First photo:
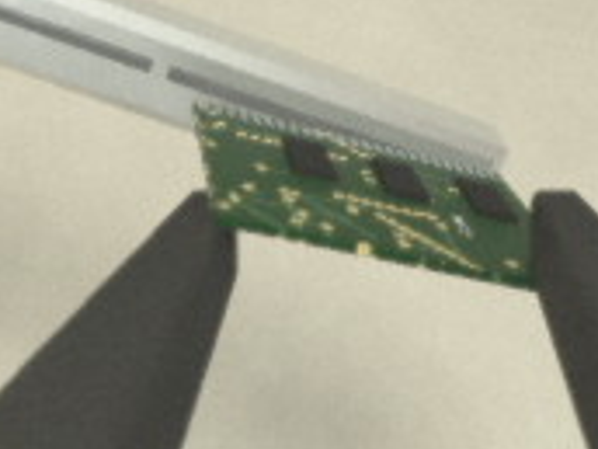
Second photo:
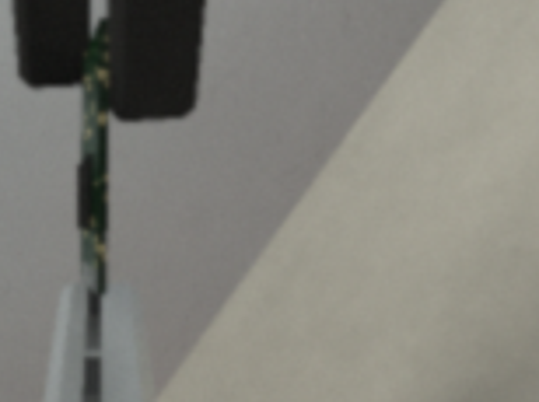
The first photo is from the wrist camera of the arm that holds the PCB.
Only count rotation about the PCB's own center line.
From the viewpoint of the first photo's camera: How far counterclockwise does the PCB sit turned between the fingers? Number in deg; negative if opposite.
-19

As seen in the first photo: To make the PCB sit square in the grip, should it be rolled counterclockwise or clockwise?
counterclockwise
